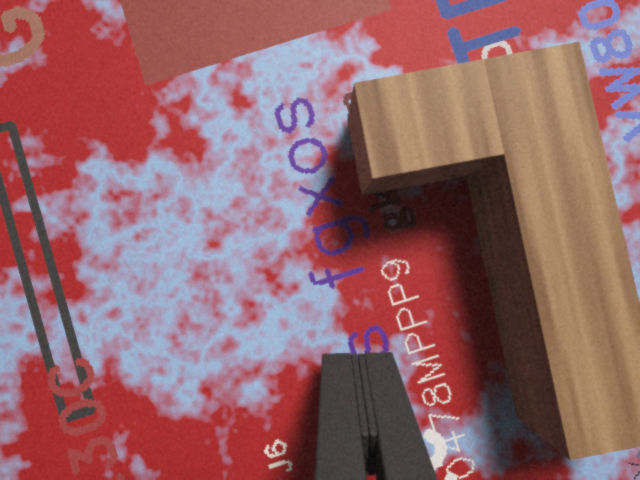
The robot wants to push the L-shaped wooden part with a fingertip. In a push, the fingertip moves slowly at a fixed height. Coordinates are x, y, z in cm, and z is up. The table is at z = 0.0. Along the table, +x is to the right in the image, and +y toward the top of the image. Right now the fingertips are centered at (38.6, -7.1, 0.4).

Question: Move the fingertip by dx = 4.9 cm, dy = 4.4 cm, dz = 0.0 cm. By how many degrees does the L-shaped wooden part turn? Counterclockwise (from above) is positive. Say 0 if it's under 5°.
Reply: 26
